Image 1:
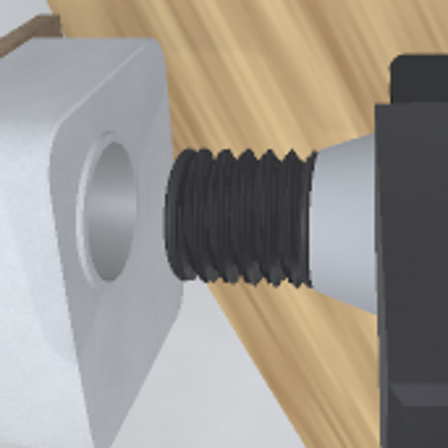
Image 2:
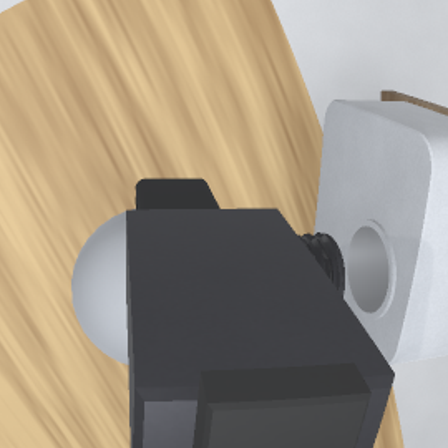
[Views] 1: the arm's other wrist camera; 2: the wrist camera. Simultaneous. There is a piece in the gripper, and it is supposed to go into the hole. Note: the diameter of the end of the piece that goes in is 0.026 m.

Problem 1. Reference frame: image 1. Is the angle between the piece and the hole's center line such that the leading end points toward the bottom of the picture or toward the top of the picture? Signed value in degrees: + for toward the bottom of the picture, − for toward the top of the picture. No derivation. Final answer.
0
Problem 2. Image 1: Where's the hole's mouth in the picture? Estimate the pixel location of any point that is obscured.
(113, 212)
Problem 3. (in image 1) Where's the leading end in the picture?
(182, 214)
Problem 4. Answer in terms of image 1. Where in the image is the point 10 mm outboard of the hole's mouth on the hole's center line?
(162, 215)
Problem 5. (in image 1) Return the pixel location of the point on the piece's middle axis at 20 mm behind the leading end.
(287, 218)
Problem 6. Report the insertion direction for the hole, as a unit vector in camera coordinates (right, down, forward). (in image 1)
[-0.98, -0.02, 0.18]
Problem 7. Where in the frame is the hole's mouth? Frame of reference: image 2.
(367, 269)
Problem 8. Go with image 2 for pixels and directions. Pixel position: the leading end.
(328, 274)
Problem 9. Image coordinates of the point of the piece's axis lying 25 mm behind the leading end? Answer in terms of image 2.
(251, 280)
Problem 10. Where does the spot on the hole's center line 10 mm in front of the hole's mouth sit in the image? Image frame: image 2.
(339, 272)
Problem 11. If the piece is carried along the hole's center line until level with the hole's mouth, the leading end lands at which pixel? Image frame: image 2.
(366, 271)
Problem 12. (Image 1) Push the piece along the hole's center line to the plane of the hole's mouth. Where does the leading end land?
(113, 210)
